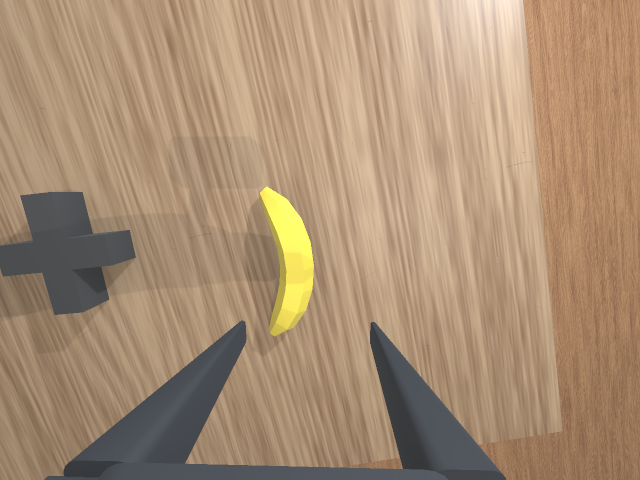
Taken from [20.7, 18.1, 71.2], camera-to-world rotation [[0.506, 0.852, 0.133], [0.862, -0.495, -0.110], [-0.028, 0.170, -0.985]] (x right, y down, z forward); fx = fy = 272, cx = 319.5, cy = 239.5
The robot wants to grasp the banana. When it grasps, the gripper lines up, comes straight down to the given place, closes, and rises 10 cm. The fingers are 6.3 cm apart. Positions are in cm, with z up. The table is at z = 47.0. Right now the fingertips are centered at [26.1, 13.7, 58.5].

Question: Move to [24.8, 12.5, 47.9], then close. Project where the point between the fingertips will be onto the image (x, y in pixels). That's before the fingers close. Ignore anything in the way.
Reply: [297, 266]

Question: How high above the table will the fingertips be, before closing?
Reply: 0.9 cm

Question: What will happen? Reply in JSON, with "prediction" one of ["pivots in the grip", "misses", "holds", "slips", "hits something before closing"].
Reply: {"prediction": "holds"}

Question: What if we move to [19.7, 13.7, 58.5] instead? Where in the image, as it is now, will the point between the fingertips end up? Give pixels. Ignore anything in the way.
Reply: [237, 221]

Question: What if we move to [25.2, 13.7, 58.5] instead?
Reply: [297, 315]
